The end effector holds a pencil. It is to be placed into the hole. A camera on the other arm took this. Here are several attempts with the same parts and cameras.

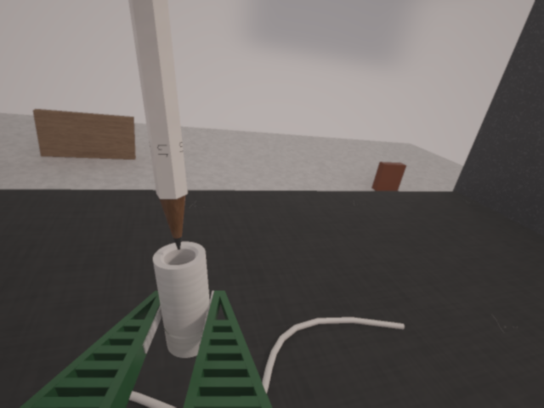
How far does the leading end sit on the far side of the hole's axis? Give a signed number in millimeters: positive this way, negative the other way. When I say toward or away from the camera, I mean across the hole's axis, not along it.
0

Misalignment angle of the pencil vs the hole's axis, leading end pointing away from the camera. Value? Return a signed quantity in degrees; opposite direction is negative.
0

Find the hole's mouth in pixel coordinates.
(179, 254)

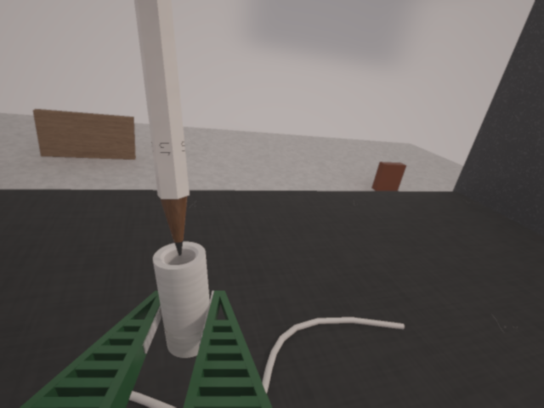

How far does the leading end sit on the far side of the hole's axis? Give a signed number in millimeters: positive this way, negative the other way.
-4

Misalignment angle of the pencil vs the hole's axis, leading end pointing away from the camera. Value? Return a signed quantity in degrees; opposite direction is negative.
-7

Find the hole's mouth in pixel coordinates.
(179, 254)

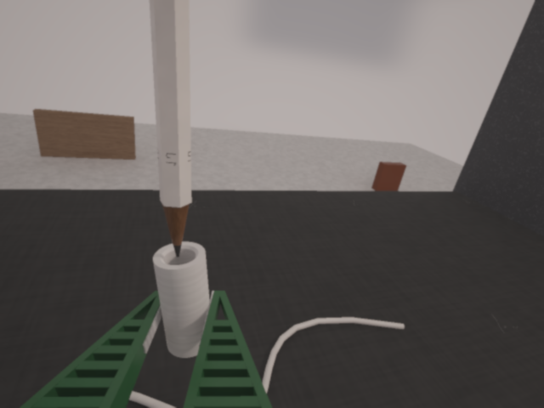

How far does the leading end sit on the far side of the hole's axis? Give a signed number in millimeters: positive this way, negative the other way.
-1

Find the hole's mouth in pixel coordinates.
(179, 254)

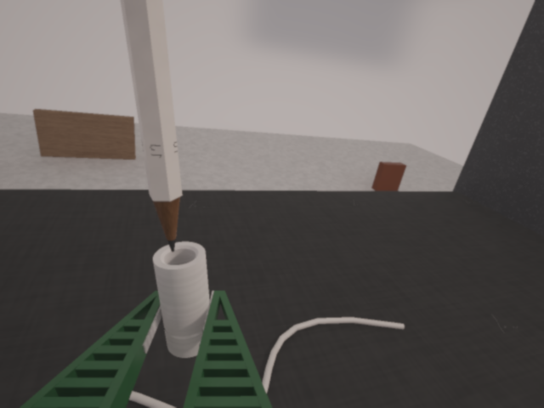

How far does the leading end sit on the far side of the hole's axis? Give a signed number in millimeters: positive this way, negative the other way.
-3

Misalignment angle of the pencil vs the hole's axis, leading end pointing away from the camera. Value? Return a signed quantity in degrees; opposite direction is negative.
3

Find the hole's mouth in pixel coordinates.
(179, 254)

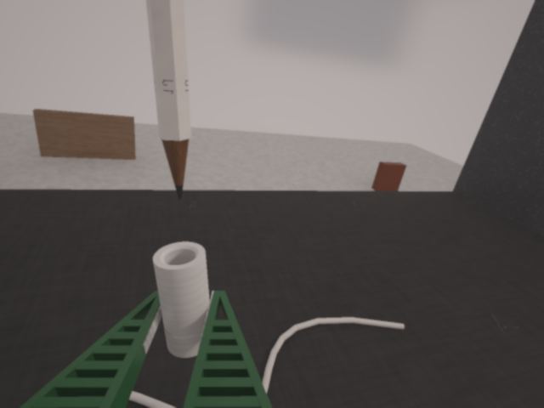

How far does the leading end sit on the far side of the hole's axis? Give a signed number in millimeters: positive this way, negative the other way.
4

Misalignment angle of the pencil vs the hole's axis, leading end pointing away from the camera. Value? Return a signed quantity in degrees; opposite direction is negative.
1

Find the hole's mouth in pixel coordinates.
(179, 254)

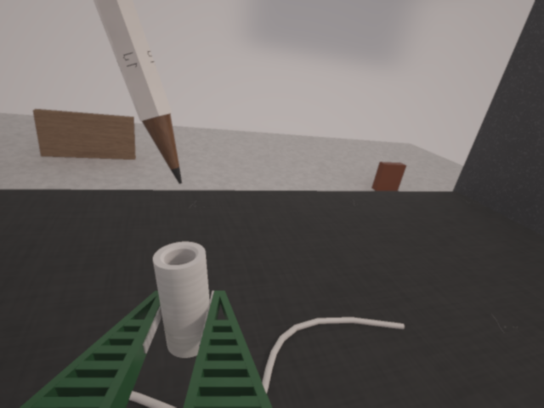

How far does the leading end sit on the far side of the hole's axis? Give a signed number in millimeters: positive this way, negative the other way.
-2

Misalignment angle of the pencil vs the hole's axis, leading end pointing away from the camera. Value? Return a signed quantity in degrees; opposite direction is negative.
-9

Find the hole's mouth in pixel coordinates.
(179, 254)

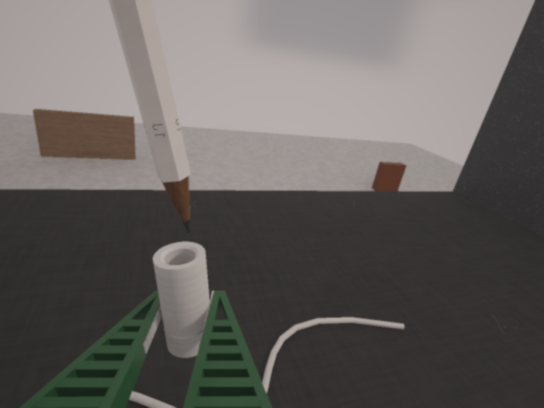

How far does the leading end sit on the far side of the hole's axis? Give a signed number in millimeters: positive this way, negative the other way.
-2

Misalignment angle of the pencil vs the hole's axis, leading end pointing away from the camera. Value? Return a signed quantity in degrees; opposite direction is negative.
4

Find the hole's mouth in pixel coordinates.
(179, 254)

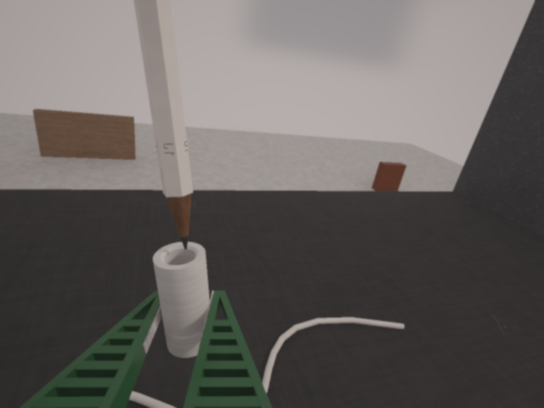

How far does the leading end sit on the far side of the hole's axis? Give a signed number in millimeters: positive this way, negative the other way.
1

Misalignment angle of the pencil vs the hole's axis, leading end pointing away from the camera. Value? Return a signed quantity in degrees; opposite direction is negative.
-5

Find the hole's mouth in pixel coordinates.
(179, 254)
